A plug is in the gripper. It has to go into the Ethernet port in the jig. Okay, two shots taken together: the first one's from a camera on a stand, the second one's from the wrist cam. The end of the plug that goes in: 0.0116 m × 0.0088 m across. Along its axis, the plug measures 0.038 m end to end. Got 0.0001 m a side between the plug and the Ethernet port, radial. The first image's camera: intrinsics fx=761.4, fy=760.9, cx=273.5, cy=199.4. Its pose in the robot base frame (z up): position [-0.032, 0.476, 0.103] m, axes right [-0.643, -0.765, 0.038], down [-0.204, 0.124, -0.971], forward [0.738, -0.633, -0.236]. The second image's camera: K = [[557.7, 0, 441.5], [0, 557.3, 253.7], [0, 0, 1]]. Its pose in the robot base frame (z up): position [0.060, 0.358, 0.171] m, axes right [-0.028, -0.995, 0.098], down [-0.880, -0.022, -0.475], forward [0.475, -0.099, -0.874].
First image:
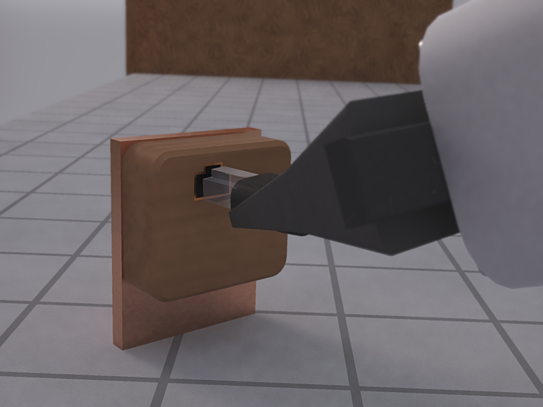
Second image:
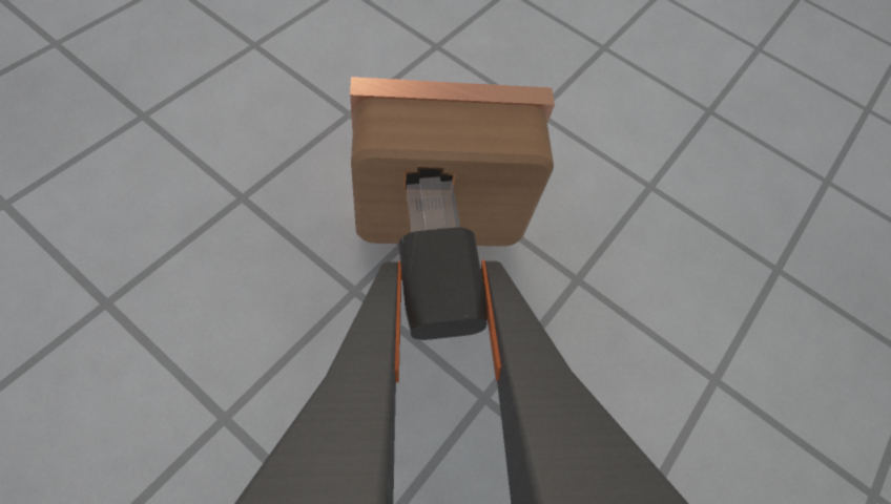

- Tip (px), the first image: (217, 185)
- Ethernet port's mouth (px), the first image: (212, 184)
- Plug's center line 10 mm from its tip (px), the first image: (241, 192)
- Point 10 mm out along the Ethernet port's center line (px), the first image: (233, 190)
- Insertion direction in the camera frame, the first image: [-0.64, -0.20, 0.74]
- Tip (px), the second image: (429, 189)
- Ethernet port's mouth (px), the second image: (428, 182)
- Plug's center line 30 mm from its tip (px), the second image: (444, 296)
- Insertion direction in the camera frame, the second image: [-0.03, -0.88, 0.47]
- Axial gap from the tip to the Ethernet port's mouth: 2.3 mm
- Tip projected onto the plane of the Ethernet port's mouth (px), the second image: (429, 182)
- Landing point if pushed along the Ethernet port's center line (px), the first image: (213, 184)

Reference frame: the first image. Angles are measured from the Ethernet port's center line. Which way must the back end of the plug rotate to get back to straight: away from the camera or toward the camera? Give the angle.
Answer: Toward the camera, 5°

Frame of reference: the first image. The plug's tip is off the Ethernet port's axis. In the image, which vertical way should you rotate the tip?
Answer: Up

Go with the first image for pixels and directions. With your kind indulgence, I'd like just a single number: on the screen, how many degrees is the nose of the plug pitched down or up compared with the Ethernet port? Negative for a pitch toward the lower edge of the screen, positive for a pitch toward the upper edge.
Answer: -2°

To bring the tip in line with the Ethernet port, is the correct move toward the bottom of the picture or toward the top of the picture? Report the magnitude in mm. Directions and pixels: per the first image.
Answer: 0.0 mm

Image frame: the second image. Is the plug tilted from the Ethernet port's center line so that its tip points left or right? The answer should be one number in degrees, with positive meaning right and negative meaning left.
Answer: -6

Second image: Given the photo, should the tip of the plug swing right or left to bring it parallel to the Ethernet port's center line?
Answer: Right
